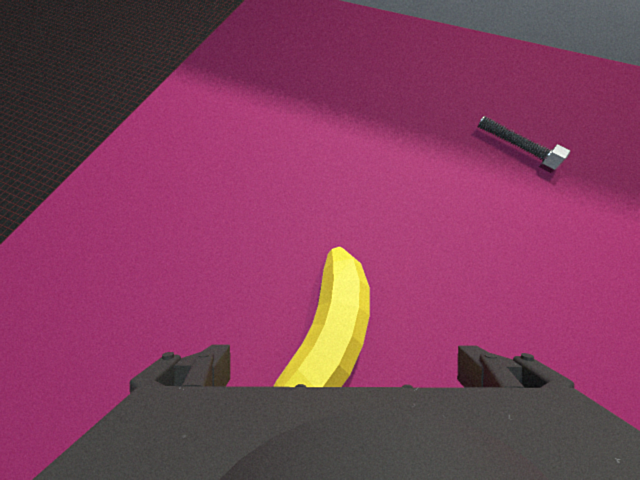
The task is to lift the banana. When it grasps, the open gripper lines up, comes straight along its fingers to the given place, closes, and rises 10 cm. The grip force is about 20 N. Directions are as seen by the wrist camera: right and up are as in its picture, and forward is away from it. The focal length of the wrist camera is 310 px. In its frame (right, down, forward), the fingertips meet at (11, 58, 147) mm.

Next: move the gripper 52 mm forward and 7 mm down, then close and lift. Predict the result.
It's held firmly, and lifts cleanly.

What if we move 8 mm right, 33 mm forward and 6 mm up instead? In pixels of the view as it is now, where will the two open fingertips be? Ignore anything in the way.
(260, 330) and (446, 331)

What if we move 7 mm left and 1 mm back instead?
(214, 363) and (442, 363)
